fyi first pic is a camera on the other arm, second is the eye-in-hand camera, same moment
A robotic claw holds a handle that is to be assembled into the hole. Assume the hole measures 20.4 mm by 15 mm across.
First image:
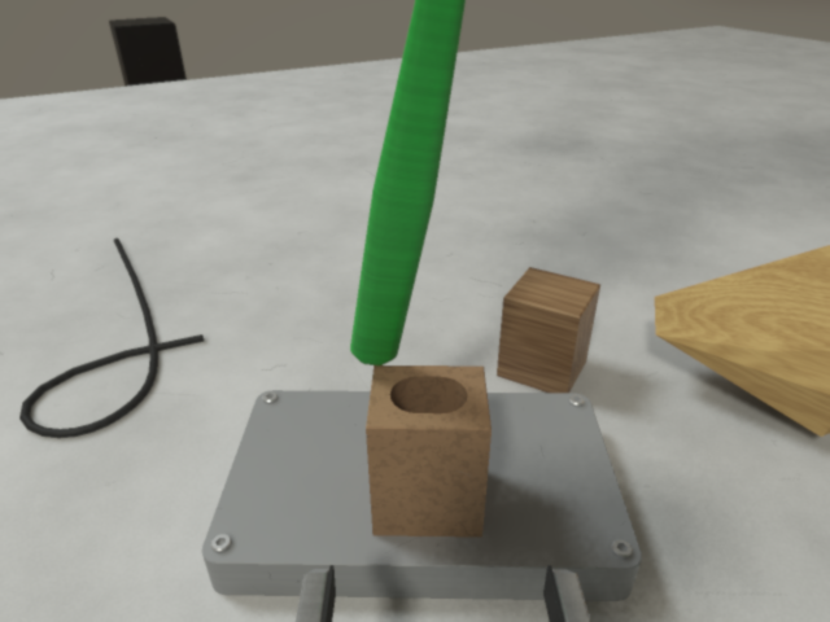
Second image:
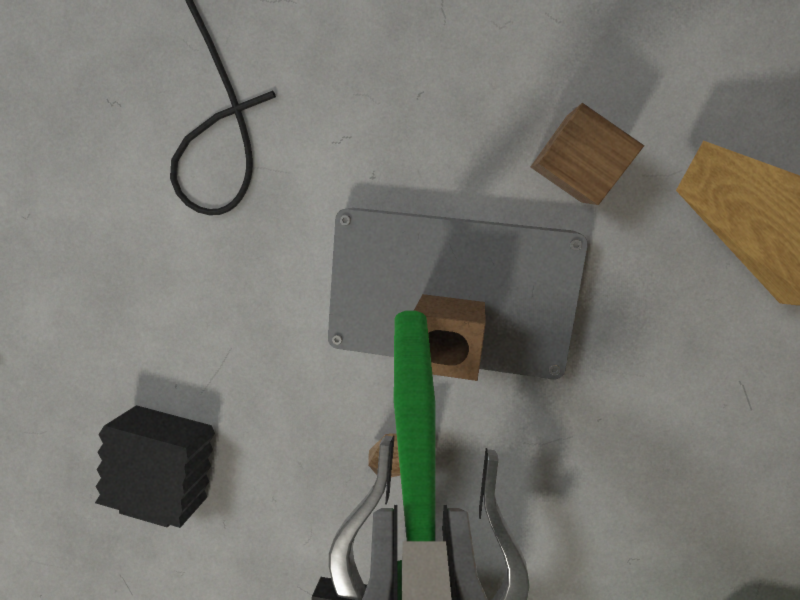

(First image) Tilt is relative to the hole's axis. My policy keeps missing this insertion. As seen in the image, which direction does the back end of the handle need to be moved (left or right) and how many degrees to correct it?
Left, 9 degrees
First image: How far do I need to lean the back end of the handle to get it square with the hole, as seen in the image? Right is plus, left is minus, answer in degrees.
-9°
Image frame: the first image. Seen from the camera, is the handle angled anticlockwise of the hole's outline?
Yes
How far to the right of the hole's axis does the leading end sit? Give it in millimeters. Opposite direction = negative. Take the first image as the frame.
-15.0
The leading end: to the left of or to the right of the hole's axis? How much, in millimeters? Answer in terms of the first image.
Left, 15.0 mm
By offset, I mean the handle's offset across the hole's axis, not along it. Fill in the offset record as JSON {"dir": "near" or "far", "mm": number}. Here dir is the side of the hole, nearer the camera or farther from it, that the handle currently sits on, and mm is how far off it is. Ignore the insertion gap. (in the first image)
{"dir": "far", "mm": 13.5}
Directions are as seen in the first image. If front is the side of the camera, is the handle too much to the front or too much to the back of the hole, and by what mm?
Too much to the back, 13.5 mm.
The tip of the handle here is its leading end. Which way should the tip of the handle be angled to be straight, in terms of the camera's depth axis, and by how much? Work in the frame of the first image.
Toward the camera, 15°
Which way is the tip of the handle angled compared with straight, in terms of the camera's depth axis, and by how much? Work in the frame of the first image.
Away from the camera, 15°
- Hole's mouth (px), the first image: (428, 394)
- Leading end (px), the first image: (372, 358)
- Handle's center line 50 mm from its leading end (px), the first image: (399, 217)
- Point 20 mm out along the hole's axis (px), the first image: (429, 331)
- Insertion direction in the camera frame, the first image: [0.00, 0.84, 0.55]
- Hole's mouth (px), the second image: (444, 347)
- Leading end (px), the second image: (410, 315)
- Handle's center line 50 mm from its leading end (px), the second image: (413, 389)
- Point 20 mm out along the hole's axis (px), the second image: (441, 363)
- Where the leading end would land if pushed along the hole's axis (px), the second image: (411, 314)
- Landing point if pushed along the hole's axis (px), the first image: (372, 364)
